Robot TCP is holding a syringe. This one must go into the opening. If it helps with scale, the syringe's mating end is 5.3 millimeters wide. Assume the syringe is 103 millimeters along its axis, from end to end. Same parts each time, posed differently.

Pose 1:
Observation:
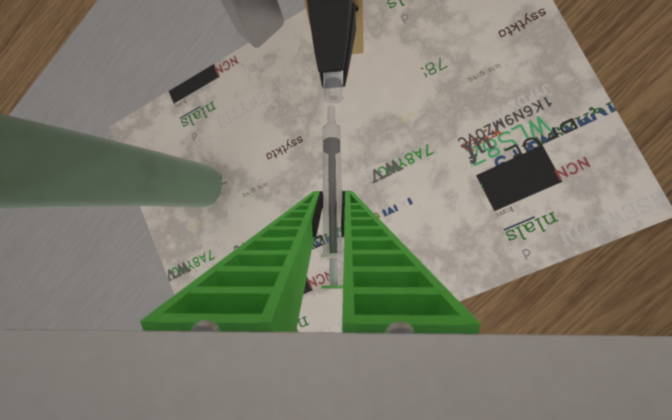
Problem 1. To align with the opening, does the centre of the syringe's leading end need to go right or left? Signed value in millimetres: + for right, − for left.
1.2
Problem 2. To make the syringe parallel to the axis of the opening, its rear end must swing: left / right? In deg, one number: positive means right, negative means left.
-1
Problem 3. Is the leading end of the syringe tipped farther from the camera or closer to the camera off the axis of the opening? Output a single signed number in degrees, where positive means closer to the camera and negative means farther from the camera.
-1
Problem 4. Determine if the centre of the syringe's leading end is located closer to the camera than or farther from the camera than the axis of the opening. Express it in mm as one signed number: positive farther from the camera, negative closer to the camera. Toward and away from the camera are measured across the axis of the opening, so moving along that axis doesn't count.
-23.8
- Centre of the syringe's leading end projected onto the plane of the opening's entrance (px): [331, 74]
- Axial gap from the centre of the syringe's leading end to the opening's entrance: 21.6 mm

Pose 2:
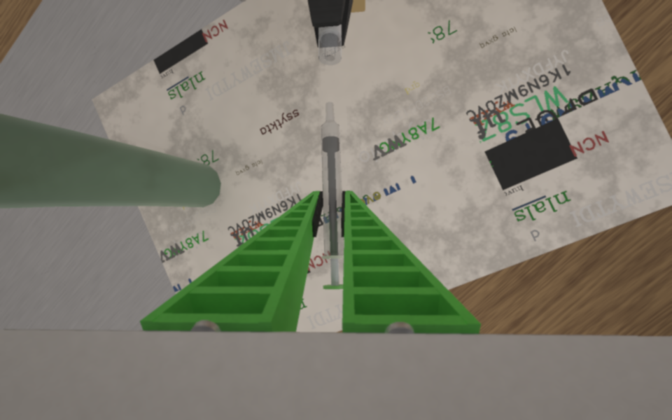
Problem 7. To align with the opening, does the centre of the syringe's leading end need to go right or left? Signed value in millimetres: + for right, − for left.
0.2
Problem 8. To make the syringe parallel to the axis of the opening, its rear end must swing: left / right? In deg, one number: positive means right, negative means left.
-2
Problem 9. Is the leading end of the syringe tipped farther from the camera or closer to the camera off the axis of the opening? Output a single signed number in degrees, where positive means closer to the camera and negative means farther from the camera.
-1
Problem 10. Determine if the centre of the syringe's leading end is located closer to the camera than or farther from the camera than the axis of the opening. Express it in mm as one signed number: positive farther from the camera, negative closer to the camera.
-1.2
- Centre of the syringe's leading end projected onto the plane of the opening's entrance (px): [329, 56]
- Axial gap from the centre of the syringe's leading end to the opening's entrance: 29.7 mm

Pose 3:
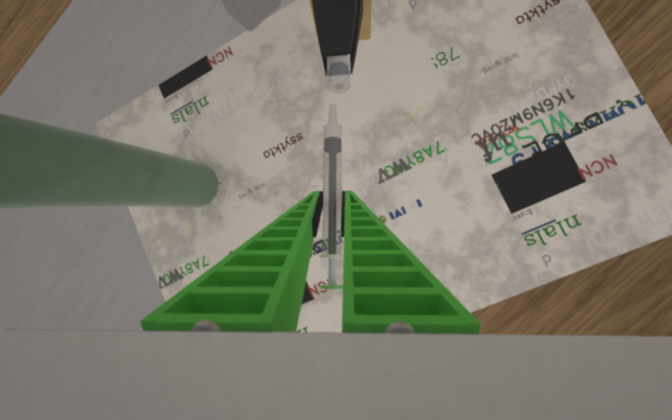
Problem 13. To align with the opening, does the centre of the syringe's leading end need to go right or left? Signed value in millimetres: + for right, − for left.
3.5
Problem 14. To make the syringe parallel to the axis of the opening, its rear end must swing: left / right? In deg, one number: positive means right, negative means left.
0
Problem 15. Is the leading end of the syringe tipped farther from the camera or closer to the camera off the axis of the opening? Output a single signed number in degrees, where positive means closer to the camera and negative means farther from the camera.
0
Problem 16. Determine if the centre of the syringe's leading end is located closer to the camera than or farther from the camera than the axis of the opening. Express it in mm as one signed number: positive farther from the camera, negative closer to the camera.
2.2
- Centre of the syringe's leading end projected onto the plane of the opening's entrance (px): [332, 88]
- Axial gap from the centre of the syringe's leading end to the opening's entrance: 11.0 mm

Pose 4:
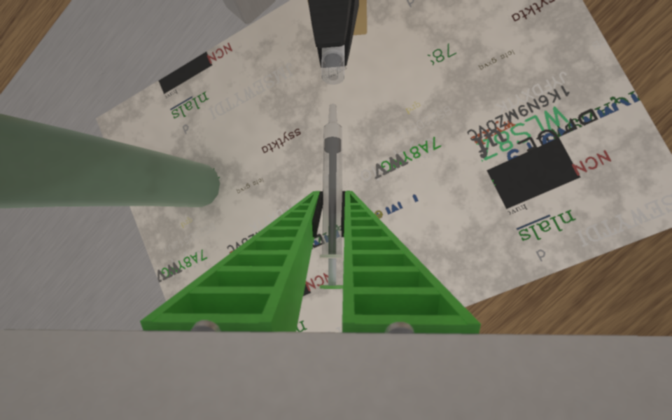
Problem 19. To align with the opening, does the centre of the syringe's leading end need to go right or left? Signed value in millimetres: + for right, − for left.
0.0
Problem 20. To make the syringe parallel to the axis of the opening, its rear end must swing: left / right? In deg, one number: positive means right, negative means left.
0
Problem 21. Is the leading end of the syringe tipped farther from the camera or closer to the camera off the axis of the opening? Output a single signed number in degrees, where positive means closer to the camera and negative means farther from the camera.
0
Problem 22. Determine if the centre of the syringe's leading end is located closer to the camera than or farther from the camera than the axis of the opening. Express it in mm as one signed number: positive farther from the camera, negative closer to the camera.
0.0
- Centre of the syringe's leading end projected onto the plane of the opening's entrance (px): [333, 77]
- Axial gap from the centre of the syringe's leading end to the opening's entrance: 18.7 mm

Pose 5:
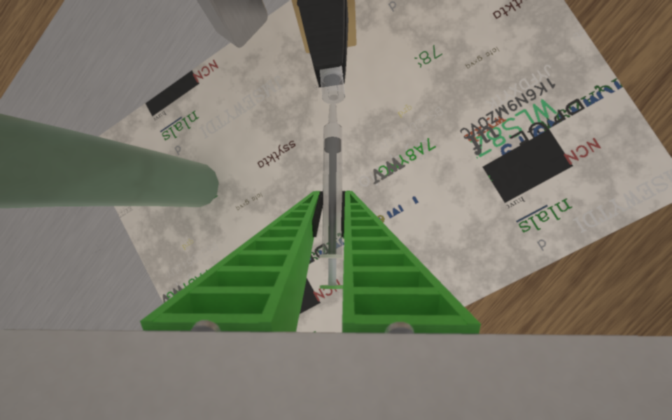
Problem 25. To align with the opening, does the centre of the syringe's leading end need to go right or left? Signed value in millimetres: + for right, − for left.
1.0
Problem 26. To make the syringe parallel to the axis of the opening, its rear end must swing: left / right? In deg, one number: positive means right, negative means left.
5
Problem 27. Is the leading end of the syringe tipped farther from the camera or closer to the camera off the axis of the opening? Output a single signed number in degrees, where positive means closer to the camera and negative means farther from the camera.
0
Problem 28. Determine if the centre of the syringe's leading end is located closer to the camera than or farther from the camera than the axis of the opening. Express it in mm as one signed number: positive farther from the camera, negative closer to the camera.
-3.8
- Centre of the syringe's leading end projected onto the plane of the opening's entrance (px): [331, 94]
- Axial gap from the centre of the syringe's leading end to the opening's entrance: 7.6 mm

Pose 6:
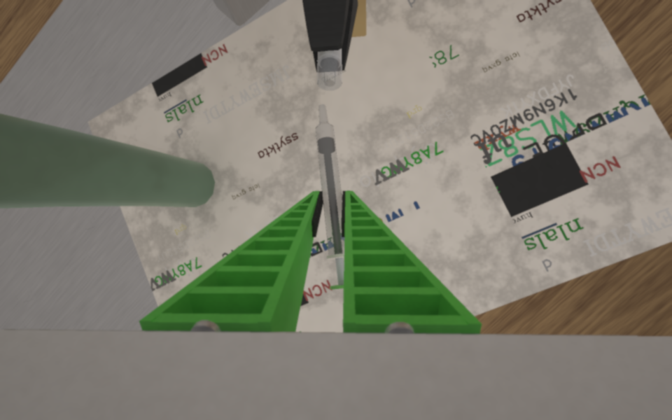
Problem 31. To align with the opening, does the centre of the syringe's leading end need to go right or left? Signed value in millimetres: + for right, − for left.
4.2
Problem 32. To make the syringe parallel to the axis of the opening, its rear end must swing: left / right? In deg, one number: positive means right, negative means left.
-7
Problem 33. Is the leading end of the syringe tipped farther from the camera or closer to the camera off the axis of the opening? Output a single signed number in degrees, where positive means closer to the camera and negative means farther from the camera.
0
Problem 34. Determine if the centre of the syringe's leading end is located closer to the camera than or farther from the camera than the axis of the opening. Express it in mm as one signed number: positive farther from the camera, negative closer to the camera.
10.1
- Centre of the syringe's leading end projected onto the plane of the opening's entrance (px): [322, 94]
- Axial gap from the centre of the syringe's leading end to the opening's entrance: 8.0 mm

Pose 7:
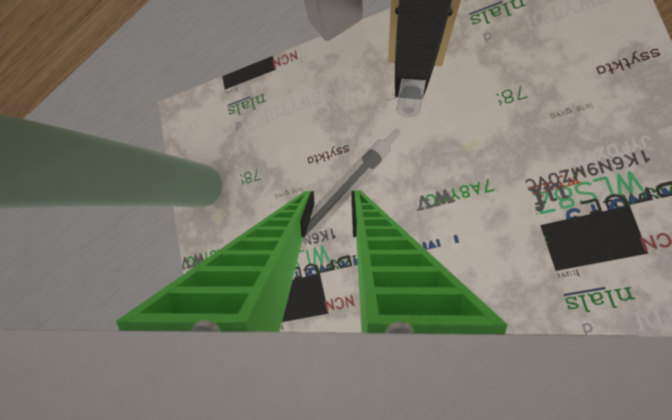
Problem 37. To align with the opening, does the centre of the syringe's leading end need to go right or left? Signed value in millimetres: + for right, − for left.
3.9
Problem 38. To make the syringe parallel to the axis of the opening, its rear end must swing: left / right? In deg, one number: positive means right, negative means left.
28
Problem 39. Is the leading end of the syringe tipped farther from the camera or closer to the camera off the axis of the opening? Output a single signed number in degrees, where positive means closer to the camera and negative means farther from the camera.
-9
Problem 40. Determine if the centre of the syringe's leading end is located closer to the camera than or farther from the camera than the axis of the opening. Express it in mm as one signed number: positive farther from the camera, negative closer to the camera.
9.3
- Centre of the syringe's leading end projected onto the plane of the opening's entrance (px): [399, 118]
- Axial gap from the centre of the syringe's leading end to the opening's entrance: 8.4 mm

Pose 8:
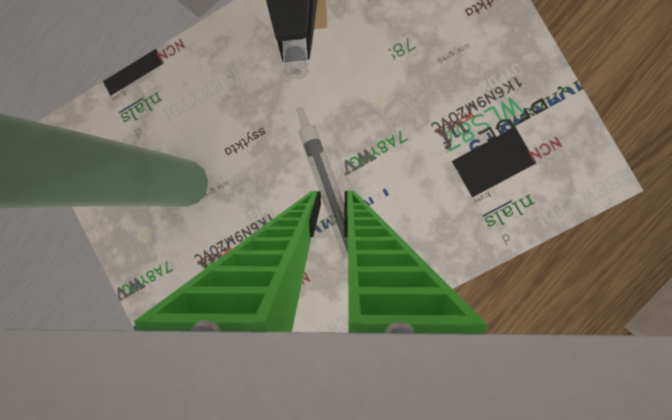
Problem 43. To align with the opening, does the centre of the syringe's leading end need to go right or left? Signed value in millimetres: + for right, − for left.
-0.4
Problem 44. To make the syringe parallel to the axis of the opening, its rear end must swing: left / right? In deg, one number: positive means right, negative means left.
-15
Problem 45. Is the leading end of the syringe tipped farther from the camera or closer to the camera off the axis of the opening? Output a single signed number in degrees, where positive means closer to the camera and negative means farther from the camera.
0
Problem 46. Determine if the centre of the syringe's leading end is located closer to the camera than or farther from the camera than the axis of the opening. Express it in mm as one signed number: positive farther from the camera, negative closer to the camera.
5.1
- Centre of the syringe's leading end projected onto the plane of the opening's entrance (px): [297, 77]
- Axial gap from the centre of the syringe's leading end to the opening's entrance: 20.3 mm
